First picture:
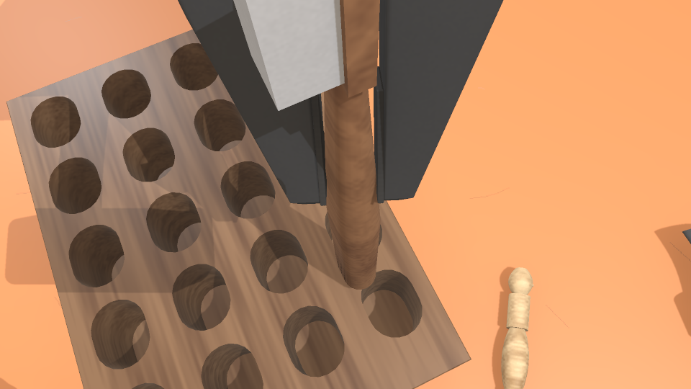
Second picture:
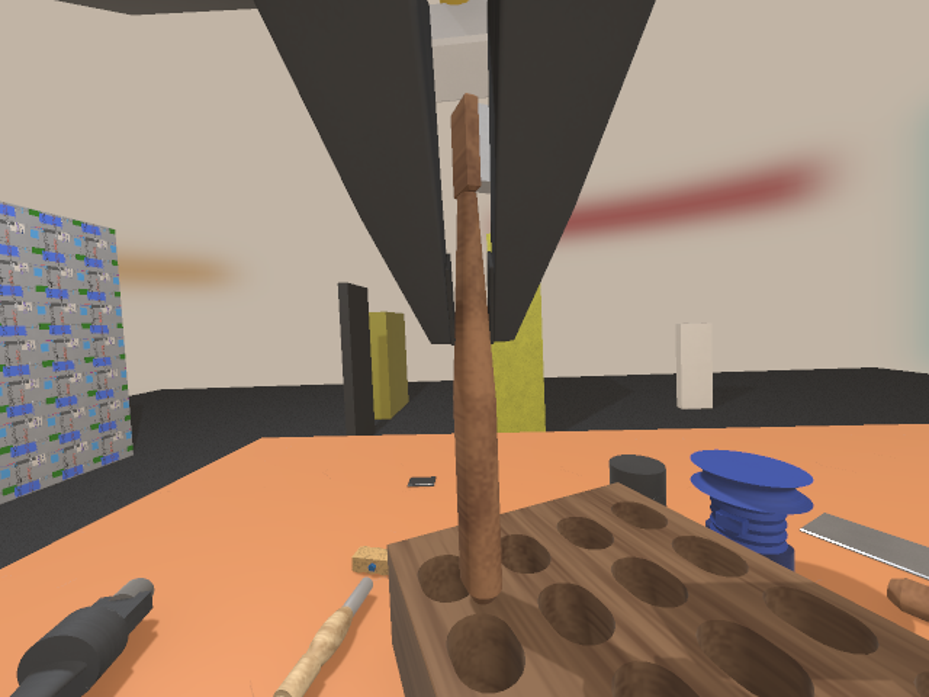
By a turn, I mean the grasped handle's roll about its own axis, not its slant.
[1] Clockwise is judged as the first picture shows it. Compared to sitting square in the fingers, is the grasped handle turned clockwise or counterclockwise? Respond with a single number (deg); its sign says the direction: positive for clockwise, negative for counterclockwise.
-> -23

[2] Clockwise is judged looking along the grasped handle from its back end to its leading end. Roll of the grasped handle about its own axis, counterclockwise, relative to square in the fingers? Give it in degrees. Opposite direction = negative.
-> 23
